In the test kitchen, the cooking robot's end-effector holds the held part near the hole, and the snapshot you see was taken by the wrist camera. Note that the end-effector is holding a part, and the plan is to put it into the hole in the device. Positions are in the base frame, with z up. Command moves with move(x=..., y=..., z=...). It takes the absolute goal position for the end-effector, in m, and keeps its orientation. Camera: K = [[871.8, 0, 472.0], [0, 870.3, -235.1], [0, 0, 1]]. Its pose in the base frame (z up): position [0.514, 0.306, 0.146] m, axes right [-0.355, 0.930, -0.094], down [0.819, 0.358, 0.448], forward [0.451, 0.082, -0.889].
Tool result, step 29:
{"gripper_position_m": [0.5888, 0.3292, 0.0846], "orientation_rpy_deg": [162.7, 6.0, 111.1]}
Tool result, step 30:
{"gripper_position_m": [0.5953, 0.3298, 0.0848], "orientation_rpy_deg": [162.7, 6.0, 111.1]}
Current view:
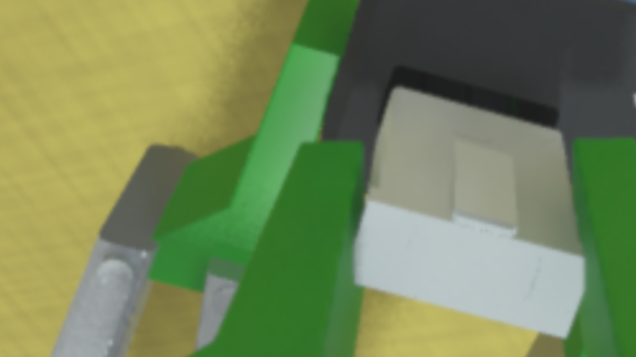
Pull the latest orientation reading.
[162.7, 6.0, 111.1]
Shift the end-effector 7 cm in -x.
move(x=0.5253, y=0.3298, z=0.0848)
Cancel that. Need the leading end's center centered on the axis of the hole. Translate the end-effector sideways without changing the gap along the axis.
move(x=0.5943, y=0.3293, z=0.0845)
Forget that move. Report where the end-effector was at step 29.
[0.5888, 0.3292, 0.0846]
